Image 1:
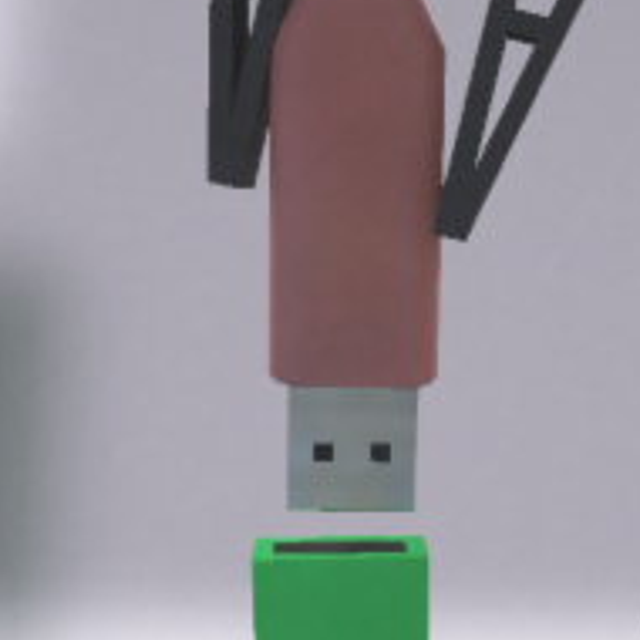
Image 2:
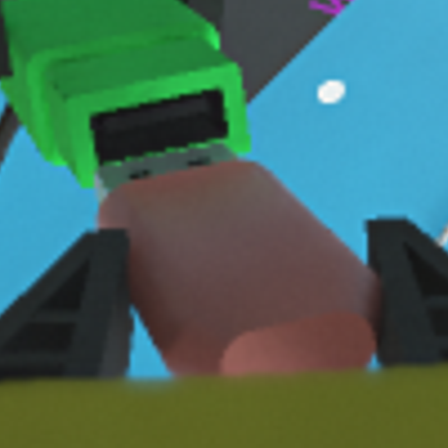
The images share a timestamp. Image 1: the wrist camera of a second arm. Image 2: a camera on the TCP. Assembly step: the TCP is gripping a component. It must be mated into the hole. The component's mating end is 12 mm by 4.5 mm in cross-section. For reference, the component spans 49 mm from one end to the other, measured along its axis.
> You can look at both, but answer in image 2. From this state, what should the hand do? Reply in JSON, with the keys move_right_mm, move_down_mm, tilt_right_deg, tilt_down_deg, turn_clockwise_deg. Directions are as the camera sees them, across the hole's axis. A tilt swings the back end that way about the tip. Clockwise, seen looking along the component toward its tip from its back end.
{"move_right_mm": 0.5, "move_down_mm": -4.0, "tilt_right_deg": 2, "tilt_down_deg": 1, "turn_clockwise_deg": 0}

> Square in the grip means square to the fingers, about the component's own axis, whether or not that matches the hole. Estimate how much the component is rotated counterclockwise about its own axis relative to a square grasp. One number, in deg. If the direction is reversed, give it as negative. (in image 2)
+6.8
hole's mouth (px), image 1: [339, 547]
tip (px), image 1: [350, 506]
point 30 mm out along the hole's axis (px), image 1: [333, 219]
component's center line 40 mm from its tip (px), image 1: [357, 77]
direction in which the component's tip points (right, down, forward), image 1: [-0.01, 0.93, 0.36]
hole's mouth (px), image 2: [159, 126]
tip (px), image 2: [162, 178]
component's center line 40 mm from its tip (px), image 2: [267, 315]
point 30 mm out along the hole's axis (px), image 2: [245, 219]
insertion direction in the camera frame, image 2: [-0.24, -0.17, 0.96]
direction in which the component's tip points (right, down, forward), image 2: [-0.21, -0.14, 0.97]
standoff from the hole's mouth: 3 mm
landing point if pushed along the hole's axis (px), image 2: [154, 169]
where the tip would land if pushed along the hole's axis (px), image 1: [350, 536]
